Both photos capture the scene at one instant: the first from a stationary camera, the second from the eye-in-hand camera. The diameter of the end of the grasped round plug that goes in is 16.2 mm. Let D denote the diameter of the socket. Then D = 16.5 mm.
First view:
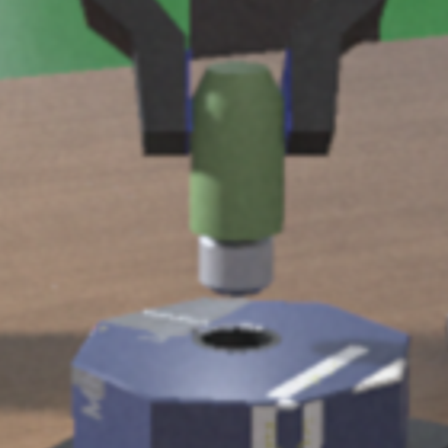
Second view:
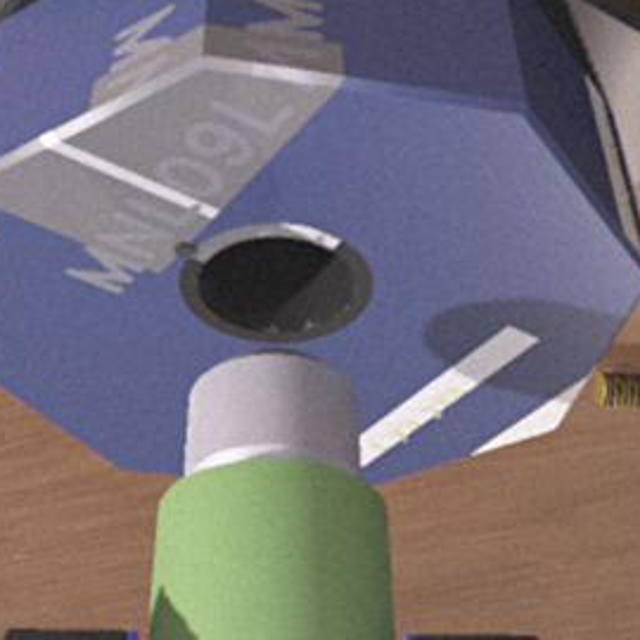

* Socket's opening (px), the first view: (236, 338)
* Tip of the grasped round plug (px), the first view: (236, 289)
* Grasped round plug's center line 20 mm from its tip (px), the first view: (237, 201)
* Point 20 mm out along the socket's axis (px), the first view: (236, 251)
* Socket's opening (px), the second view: (276, 286)
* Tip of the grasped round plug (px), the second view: (274, 380)
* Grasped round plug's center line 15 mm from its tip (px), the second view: (272, 527)
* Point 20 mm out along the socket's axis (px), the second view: (273, 461)
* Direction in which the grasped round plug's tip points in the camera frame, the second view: [0.01, -0.68, 0.73]
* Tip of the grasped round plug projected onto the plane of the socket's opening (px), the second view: (276, 286)
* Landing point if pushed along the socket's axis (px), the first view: (236, 338)
